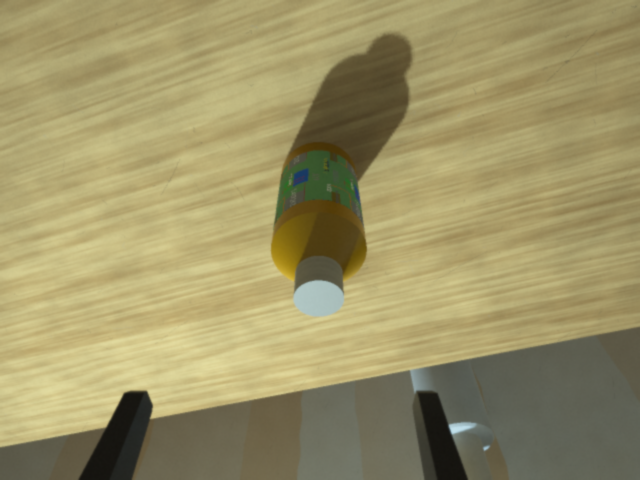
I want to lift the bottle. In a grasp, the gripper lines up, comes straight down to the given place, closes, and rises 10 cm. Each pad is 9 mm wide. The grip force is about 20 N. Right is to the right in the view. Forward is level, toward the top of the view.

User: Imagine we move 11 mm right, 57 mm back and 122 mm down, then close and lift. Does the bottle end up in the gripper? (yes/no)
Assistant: yes

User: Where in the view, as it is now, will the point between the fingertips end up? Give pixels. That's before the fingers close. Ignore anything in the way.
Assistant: [321, 265]
